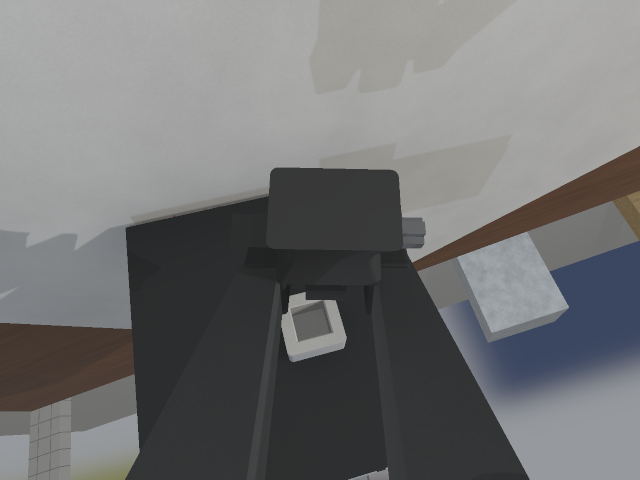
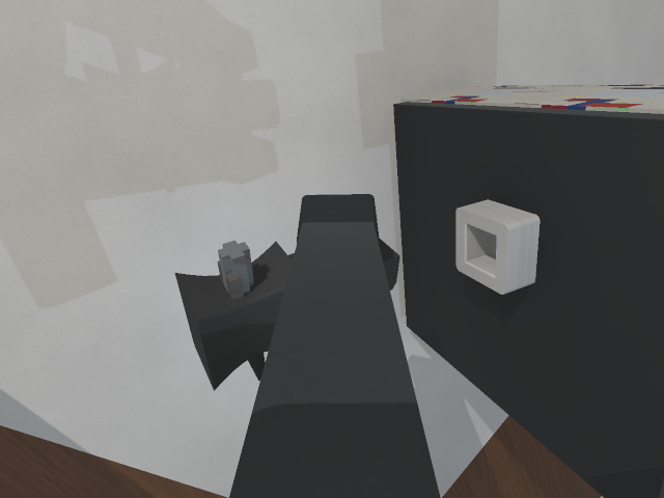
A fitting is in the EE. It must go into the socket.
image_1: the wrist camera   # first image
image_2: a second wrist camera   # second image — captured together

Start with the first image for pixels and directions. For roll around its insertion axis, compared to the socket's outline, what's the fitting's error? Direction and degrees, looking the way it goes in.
Clockwise 15°

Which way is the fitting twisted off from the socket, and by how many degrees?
Clockwise, 15°

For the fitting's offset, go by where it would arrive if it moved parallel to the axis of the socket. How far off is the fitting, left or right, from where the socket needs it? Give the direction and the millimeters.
4.8 mm right

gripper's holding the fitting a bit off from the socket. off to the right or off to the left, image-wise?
to the right

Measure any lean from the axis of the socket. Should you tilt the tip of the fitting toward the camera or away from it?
toward

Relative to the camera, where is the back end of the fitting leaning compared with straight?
Toward the camera

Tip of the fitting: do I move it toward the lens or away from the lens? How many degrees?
Toward the lens, 6°

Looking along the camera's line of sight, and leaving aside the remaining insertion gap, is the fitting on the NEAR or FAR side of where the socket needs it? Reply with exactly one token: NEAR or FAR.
FAR

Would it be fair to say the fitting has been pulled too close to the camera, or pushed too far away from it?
pushed
